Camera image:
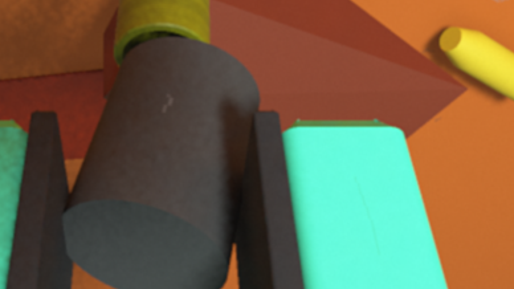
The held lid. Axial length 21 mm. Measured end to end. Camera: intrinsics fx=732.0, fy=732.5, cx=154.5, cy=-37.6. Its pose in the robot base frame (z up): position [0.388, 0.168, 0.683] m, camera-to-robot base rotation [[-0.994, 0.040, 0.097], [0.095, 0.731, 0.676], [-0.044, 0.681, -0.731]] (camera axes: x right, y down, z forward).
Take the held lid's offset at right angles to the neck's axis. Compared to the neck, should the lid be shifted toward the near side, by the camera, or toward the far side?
Toward the near side, 1 mm.

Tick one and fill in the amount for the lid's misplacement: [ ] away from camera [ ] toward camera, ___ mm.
Away from camera, 1 mm

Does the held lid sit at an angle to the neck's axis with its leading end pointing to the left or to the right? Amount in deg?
11.8° right

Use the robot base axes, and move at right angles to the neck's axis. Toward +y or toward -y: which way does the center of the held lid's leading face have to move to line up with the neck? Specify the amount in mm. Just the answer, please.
1 mm -y

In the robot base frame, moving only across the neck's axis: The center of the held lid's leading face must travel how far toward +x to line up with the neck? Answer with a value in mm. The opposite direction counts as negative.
3

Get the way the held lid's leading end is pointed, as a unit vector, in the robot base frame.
[-0.20, 0.09, -0.98]

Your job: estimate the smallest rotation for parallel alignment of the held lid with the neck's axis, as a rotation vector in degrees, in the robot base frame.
[-5, -11, 0]

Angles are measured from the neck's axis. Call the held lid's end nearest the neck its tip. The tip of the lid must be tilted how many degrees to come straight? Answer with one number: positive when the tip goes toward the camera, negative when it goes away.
+4.3°

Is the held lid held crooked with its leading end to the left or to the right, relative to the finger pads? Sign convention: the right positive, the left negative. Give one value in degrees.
14.3

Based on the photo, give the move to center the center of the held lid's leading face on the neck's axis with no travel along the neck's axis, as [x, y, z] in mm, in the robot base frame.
[3.1, -1.5, 0.0]

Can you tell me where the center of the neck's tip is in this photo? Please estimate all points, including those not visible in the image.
[161, 56]

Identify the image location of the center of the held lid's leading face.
[188, 88]

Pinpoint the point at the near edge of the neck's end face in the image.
[162, 24]

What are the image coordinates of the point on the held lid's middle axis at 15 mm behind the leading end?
[156, 201]

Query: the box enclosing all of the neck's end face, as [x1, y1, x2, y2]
[113, 24, 210, 86]

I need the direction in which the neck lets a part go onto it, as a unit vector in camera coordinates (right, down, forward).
[0.04, -0.68, 0.73]

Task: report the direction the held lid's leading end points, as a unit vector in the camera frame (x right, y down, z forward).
[0.25, -0.61, 0.76]

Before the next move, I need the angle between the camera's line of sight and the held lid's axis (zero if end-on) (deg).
49.1

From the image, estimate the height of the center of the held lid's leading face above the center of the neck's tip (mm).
3

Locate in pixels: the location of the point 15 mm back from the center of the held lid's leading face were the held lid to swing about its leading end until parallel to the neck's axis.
[187, 212]

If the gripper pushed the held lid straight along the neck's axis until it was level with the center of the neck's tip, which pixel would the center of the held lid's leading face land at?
[189, 64]
